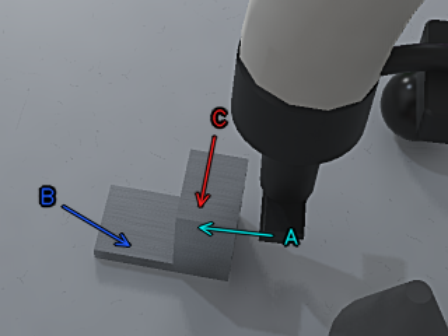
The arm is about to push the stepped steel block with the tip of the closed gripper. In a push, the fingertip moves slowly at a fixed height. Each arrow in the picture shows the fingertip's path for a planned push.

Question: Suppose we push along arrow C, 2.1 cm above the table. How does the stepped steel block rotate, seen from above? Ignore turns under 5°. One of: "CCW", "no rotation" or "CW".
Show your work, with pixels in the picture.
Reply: The push goes from (214, 136) to (200, 205).
In the picture, it goes mostly down.
The center of mass is at (196, 218). Projected to the push's height, it's at (196, 223).
The push's line passes through the center of mass.
Pushing down, through the center of mass, slides it with almost no turn.
Answer: no rotation
